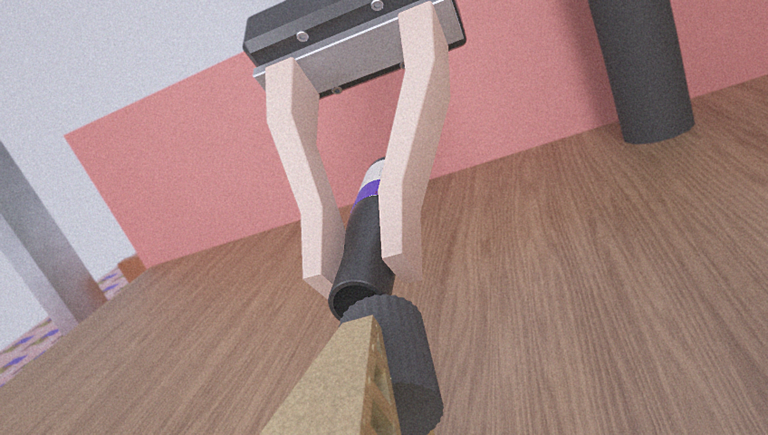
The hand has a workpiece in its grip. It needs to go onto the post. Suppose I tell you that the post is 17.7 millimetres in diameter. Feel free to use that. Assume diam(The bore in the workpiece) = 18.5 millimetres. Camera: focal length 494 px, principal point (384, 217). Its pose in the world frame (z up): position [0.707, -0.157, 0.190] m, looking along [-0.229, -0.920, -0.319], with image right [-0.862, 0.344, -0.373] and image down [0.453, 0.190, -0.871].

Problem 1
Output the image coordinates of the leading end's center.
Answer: (381, 326)

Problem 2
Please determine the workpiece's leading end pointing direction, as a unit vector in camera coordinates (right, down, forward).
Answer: [-0.11, -0.54, 0.84]

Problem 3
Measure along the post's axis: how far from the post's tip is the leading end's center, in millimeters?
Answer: 5 mm

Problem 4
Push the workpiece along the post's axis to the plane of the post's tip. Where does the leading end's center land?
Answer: (383, 313)

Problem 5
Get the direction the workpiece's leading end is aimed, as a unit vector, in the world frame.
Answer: [-0.34, -0.91, 0.24]

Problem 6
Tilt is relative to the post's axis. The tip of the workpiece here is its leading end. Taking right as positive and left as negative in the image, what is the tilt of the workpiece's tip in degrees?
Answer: -14°

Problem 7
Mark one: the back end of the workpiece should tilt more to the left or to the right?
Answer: left

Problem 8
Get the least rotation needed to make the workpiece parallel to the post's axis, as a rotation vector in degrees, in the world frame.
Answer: [7, -5, -11]

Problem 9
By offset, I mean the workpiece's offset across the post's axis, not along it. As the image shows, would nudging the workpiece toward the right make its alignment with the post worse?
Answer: Yes

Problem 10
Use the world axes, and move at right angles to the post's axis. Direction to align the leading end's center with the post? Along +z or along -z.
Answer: +z
